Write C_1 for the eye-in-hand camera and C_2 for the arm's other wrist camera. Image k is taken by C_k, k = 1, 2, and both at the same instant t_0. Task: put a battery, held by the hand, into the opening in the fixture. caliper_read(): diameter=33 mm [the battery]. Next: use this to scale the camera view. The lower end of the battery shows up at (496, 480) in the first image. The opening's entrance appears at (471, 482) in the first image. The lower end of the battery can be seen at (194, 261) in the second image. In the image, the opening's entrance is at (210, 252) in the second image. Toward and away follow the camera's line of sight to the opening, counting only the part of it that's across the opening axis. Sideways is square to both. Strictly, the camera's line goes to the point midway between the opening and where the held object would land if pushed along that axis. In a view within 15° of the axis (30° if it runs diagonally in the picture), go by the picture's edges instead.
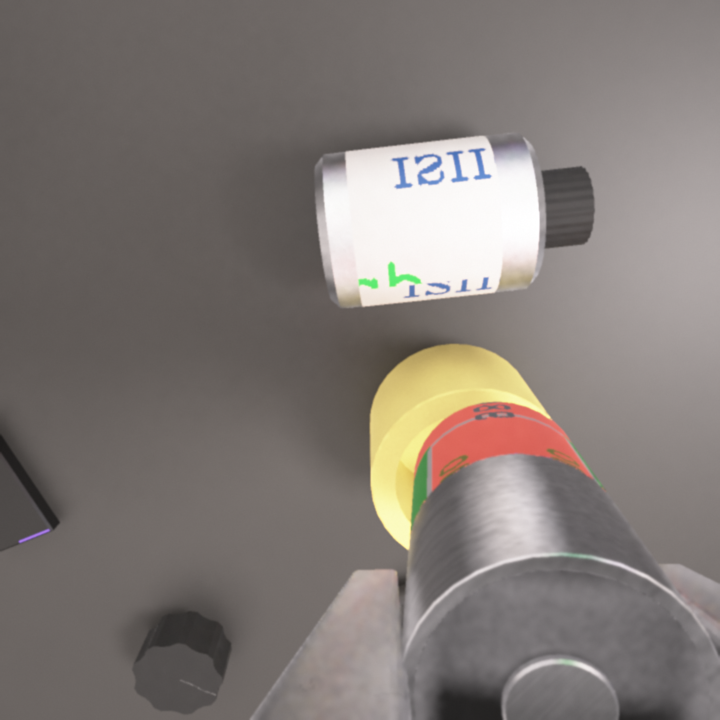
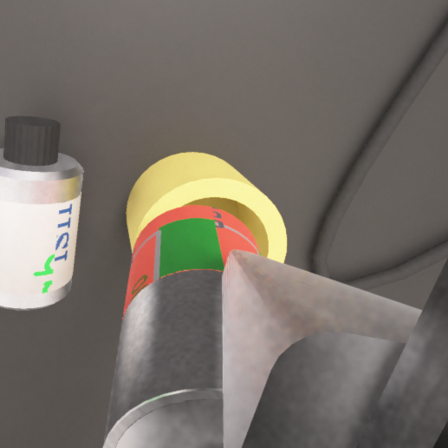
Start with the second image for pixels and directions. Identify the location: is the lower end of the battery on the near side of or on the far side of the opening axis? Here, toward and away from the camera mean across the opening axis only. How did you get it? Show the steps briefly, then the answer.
The second image: tip at (194, 261), opening at (210, 252)
The first image: tip at (496, 480), opening at (471, 482)
Let g be the gap along the axis, d the offset away from the second image's camera, and s the offset to the right in the second image
s ≈ -5.1 mm
In the second image it looks 0.3 mm out along the axis: 0.48 g + 0.88 d + 0.03 s = 0.3
In the first image it looks 4.8 mm across the axis (right is positive): -0.93 d + 0.37 s = 4.8
Solving: g = 14.1 mm, d = -7.2 mm
Final answer: Near side

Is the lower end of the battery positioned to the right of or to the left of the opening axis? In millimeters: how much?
5.1 mm left

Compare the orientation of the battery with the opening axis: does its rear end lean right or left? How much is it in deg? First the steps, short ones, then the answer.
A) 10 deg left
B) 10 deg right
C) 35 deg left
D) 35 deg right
Tip at (194, 261)
50 mm back along its center line: (209, 416)
If it were straight, that would be at (259, 401)
The difference has a component of 51.4 px left
At about 6.16 px/mm, that's 51.4 / 6.16 = 8.3 mm
Its rear end leans asin(8.3 / 50) = 10° that way, so its tip points right
Final answer: A
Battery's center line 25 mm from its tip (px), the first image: (512, 539)
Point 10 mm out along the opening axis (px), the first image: (479, 506)
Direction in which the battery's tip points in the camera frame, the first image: [0.11, -0.18, 0.98]
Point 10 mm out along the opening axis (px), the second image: (218, 267)
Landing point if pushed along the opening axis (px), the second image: (184, 240)
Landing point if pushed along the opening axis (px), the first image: (483, 448)

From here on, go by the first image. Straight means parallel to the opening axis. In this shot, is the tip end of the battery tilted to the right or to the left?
It's tilted to the right.

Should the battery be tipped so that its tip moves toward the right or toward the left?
Its tip should move toward the left.
